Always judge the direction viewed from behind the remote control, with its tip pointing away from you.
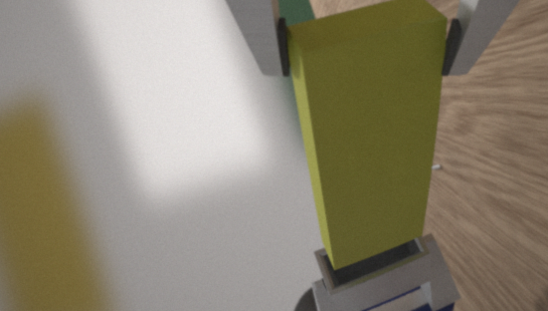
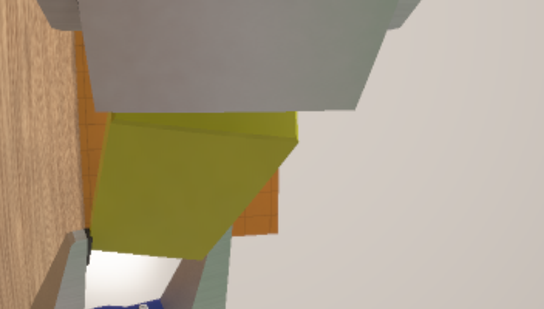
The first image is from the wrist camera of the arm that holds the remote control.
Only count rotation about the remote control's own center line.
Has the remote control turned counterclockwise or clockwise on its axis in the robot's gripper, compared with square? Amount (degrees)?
counterclockwise, 20°
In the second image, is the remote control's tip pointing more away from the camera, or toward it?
toward
